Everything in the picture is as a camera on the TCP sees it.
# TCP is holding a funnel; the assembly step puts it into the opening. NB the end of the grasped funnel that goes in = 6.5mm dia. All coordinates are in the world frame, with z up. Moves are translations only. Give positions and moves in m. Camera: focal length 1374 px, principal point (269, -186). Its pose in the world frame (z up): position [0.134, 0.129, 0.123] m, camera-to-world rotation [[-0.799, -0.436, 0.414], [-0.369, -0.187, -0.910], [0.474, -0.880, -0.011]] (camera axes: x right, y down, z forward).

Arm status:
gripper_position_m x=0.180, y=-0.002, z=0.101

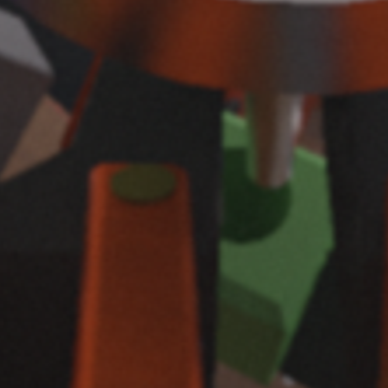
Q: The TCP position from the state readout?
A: x=0.180, y=-0.002, z=0.101

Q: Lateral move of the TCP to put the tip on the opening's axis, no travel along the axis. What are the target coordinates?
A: x=0.184, y=-0.004, z=0.104

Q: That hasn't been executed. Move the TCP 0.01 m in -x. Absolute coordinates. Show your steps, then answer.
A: Now at x=0.180, y=-0.002, z=0.101
Move by x=-0.010, y=0.000, z=0.000
x: 0.180 - 0.010 = 0.170
y: -0.002 + 0.000 = -0.002
z: 0.101 + 0.000 = 0.101
So: x=0.170, y=-0.002, z=0.101
